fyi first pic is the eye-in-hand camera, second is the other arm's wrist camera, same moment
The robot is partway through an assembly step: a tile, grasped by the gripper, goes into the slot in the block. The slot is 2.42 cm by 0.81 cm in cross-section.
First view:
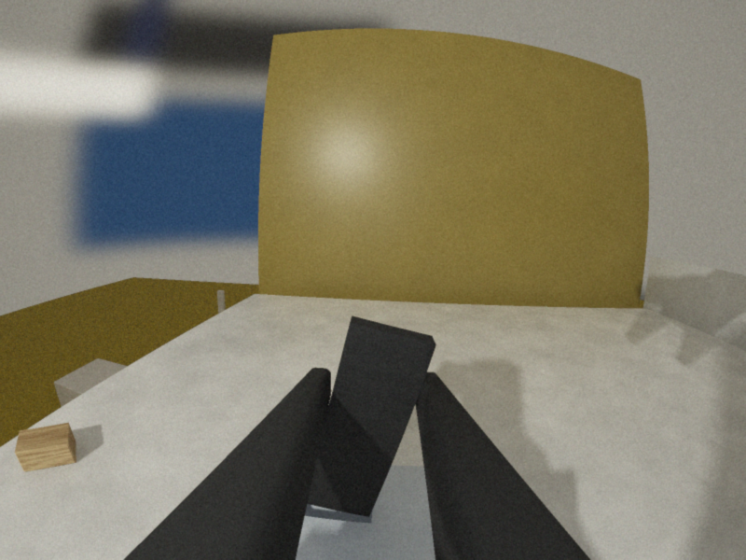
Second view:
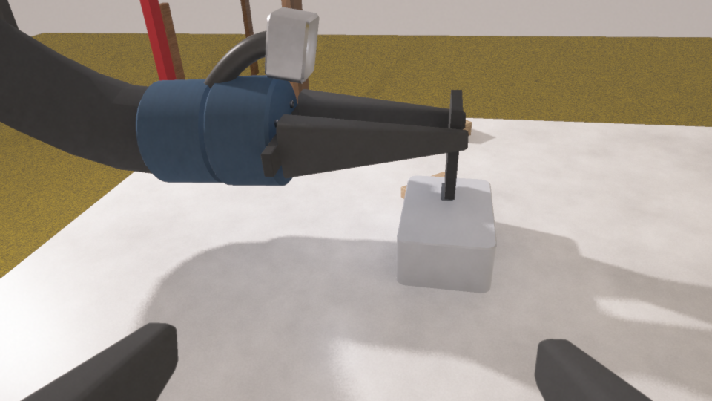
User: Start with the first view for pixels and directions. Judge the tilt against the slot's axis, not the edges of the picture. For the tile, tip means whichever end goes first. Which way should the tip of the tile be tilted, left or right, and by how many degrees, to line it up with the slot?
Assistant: Right, 12 degrees
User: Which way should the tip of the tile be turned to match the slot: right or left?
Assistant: Right
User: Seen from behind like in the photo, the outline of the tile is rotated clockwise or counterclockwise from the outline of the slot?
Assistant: counterclockwise
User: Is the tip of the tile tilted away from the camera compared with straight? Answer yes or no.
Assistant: yes
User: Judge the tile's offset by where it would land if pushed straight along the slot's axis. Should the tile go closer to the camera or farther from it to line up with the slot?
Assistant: Closer
